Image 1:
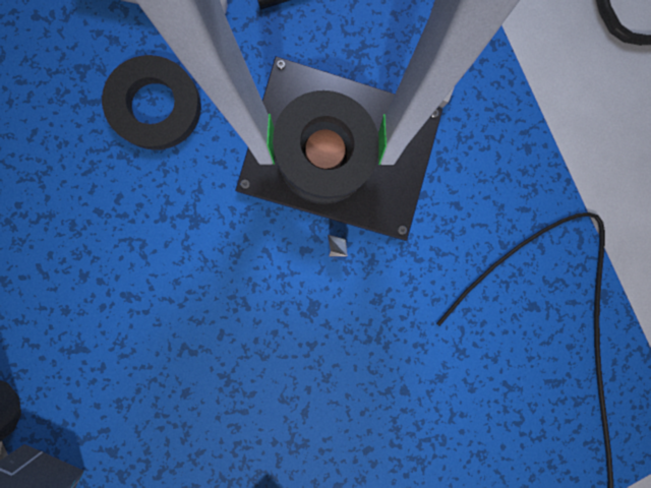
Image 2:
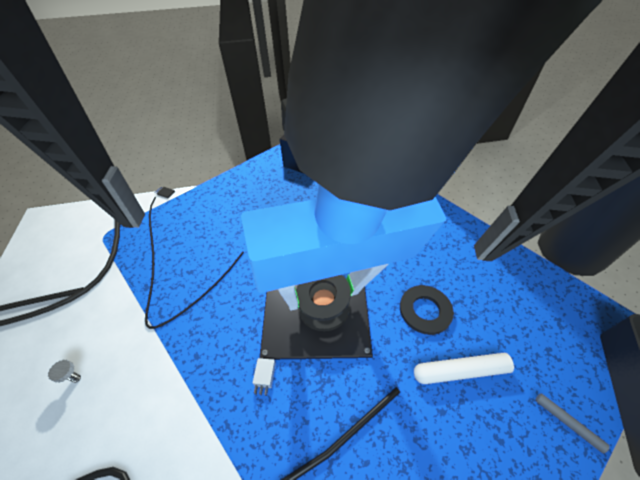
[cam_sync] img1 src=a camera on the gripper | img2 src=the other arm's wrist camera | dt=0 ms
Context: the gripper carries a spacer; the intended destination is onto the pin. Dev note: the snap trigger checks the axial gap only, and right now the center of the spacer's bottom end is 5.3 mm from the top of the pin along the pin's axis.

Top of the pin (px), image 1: (325, 148)
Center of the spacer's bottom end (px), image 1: (325, 147)
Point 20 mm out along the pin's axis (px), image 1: (327, 134)
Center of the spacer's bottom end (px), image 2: (323, 295)
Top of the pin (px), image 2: (323, 298)
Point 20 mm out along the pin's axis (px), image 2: (323, 289)
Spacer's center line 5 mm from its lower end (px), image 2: (322, 292)
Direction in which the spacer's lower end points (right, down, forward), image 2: [0.08, 0.59, 0.80]
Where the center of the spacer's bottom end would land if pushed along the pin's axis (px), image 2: (323, 297)
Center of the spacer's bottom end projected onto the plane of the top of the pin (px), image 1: (325, 151)

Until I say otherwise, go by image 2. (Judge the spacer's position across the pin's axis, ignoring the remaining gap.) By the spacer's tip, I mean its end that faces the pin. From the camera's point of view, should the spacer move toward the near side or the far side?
Toward the near side.

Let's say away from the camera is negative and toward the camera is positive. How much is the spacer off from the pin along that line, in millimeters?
-1.3 mm

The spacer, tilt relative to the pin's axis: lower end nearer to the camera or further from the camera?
Further
